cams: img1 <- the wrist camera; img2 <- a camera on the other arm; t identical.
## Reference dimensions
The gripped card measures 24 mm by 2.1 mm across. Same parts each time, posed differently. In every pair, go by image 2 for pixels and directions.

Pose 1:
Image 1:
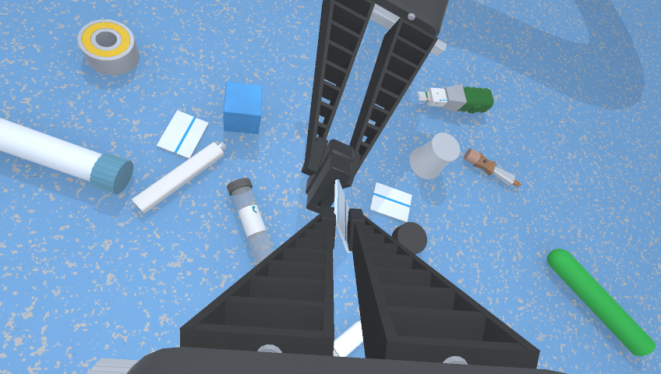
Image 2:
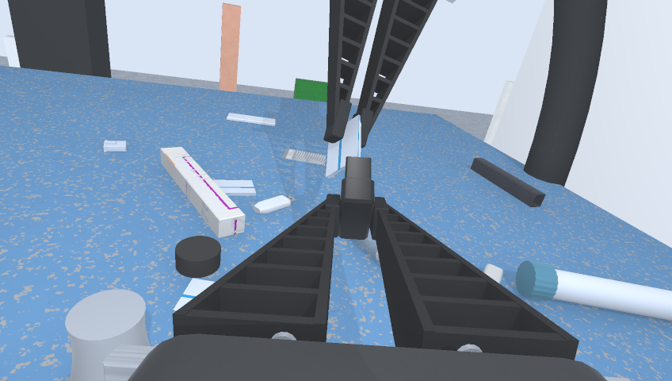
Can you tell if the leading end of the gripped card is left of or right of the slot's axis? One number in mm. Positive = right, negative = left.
-7.5

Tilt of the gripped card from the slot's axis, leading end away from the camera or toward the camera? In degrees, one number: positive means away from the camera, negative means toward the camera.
0

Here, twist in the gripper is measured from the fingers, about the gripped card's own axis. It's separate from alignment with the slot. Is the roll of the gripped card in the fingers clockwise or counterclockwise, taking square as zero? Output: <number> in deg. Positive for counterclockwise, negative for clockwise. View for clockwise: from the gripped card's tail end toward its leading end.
+20

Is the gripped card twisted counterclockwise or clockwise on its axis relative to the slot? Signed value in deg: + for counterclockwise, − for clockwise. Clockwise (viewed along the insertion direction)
+43
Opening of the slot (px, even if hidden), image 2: (356,177)
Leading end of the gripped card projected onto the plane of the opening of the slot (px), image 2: (342,172)

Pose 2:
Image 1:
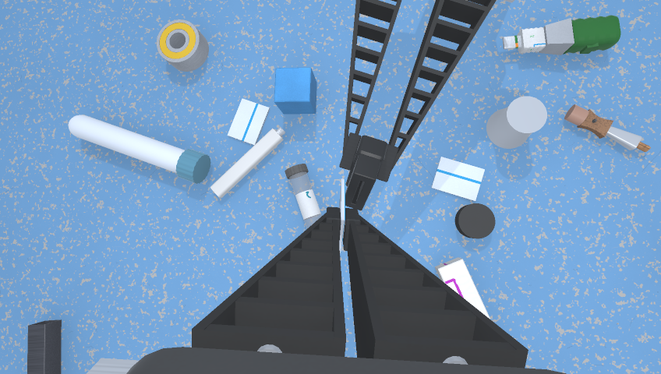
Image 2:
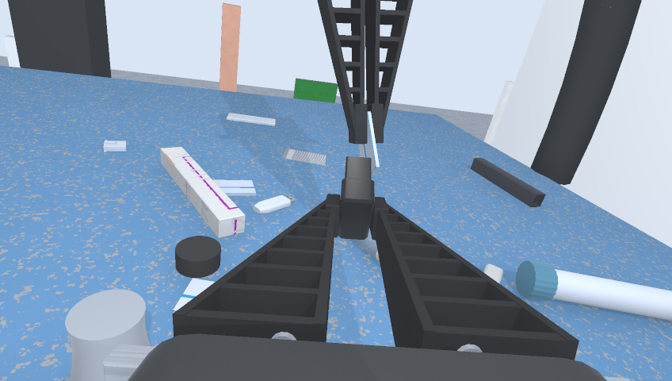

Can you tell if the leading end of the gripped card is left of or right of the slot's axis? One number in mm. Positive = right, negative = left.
+8.0

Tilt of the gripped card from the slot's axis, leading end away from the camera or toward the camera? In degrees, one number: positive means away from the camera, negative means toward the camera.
+19

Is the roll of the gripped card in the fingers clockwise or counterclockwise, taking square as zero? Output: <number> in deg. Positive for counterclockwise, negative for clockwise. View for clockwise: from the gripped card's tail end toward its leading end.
0

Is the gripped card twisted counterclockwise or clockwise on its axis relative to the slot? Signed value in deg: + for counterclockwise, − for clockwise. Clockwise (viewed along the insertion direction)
+8
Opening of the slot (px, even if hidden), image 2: (356,177)
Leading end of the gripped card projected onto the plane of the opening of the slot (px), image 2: (371,180)

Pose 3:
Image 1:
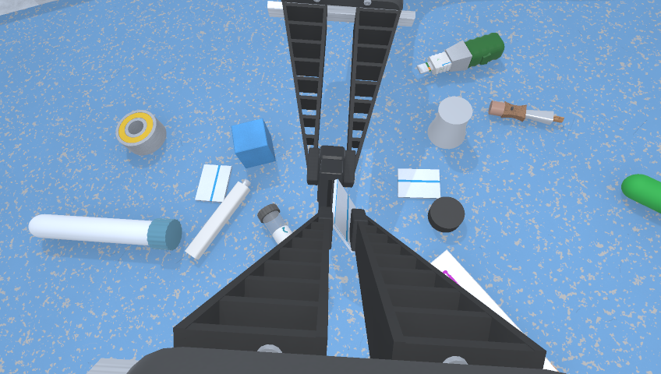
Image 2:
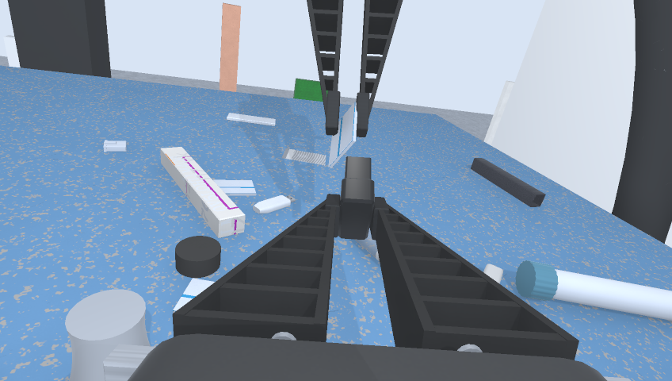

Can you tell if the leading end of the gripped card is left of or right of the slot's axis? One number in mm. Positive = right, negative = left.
-8.4

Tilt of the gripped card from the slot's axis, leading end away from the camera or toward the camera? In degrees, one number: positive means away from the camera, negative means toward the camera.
-5

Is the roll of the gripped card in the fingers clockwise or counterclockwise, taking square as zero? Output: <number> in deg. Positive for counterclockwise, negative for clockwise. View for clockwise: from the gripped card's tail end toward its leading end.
+29

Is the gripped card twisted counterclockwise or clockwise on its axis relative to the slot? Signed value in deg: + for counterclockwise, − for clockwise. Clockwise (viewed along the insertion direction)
+29
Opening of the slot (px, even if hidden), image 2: (356,177)
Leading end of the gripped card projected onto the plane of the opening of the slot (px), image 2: (340,165)

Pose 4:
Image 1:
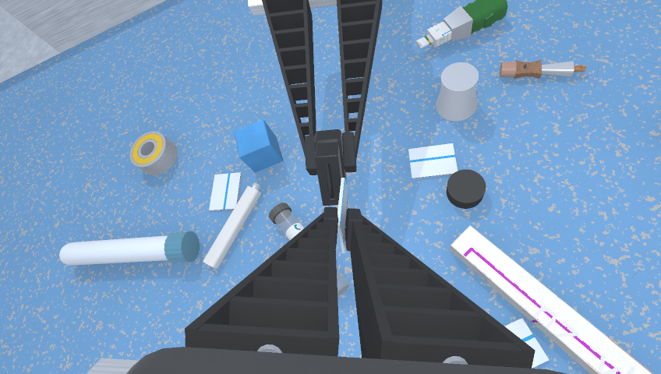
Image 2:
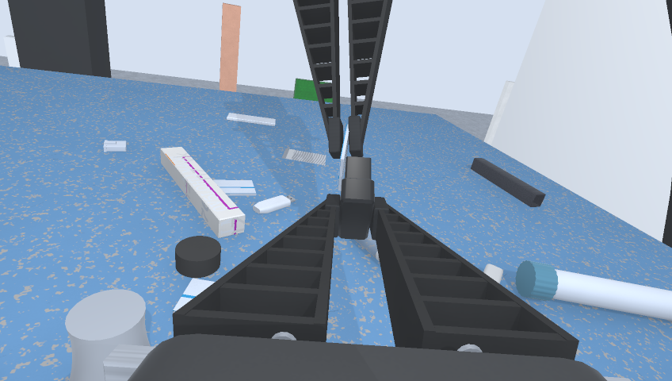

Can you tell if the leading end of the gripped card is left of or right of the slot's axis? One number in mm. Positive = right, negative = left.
-8.6

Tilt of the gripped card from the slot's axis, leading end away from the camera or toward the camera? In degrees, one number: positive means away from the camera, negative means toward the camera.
-10

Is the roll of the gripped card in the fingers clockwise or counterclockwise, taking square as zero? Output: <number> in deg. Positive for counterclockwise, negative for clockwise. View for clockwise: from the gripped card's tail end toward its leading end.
+11

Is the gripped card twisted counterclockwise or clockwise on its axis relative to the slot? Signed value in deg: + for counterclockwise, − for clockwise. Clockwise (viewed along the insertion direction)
+1
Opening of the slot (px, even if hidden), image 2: (356,177)
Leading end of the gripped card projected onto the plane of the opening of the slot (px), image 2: (340,181)

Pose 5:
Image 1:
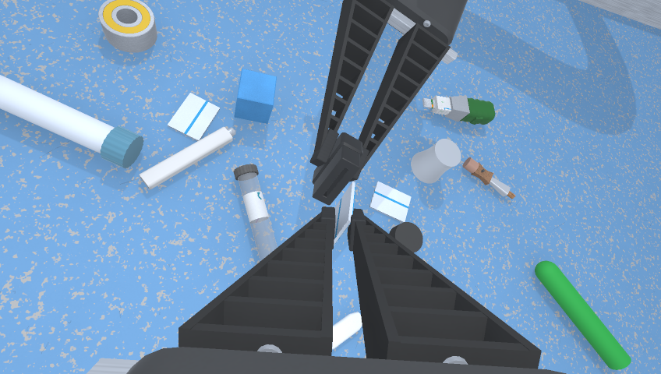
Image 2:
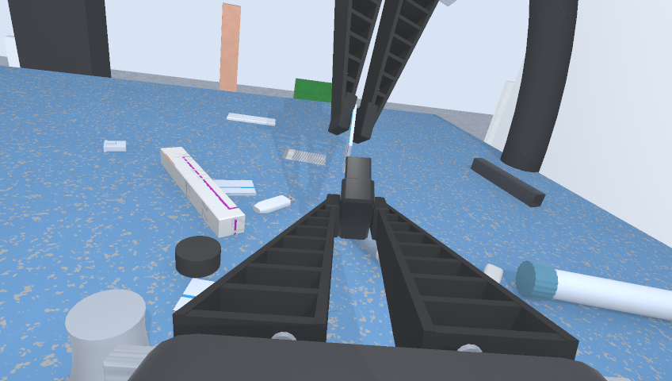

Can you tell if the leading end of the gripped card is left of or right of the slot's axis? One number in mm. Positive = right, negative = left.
-5.5

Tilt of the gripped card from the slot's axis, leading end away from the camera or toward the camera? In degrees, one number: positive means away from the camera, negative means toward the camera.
0

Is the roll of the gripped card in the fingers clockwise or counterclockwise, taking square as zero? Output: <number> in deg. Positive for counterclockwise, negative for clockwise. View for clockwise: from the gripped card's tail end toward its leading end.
-23

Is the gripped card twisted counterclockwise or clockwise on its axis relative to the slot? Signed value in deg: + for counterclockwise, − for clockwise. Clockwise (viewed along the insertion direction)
+5
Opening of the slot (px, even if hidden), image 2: (356,177)
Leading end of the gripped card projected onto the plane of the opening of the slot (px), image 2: (346,175)

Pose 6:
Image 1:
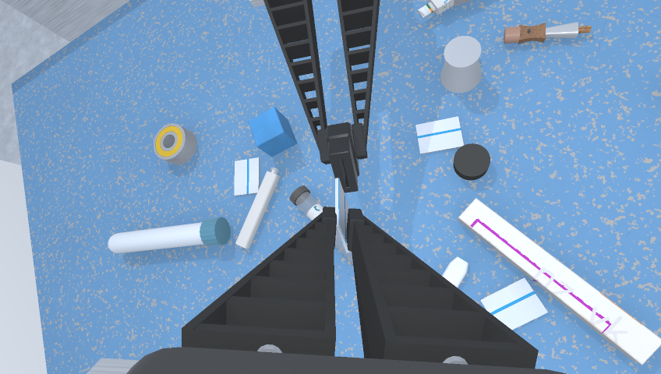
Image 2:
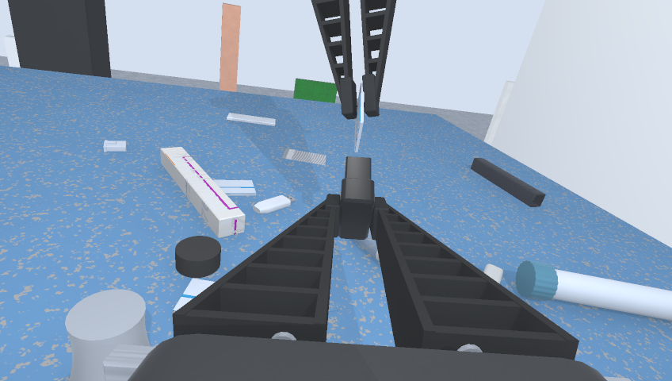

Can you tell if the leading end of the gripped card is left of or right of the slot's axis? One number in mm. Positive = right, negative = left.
+0.6

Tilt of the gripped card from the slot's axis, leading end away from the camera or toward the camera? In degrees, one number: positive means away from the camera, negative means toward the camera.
0

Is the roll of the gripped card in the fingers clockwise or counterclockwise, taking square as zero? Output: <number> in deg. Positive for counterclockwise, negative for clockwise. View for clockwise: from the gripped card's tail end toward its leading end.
+18

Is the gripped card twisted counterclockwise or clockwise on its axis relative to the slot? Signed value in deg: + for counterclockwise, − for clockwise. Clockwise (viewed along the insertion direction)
+3
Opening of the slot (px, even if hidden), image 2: (356,177)
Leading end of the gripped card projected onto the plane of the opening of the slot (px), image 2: (357,169)
